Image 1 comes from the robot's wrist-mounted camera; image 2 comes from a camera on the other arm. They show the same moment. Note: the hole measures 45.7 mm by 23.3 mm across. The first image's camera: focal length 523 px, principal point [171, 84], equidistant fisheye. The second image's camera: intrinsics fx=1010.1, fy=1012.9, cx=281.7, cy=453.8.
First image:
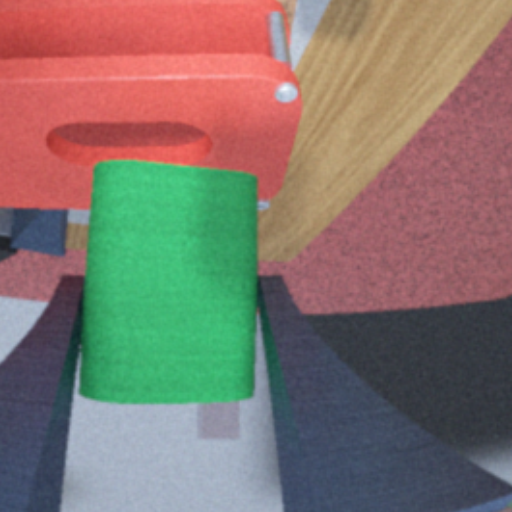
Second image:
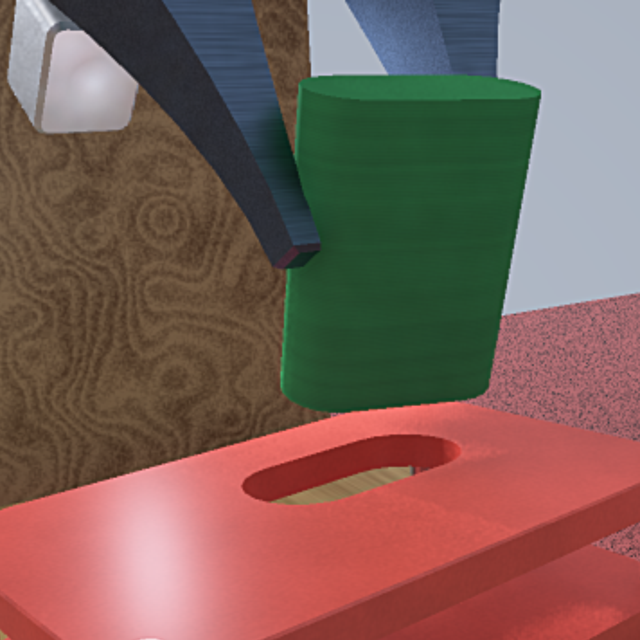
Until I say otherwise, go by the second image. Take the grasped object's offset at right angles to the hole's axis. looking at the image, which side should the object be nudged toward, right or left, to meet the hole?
left
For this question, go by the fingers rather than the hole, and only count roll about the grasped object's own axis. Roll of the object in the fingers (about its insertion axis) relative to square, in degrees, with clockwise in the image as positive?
16°
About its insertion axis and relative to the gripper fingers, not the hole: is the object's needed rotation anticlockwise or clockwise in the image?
anticlockwise
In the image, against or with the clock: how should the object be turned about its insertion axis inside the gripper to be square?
against the clock
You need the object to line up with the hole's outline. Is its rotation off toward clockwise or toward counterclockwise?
It's off toward clockwise.
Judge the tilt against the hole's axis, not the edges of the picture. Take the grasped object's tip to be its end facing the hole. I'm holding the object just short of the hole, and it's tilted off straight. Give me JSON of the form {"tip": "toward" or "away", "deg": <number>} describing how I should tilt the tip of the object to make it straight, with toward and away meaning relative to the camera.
{"tip": "toward", "deg": 13}
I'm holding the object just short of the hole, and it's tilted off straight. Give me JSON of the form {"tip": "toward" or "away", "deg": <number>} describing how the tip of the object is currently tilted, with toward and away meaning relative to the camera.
{"tip": "away", "deg": 13}
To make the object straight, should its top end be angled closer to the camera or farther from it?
It should be angled farther from the camera.
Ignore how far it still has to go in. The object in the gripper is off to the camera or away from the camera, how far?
Away from the camera, 13.4 mm.
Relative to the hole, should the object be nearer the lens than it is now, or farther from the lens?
Nearer
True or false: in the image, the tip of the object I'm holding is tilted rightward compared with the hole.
False
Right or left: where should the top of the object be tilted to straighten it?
left
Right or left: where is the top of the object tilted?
right
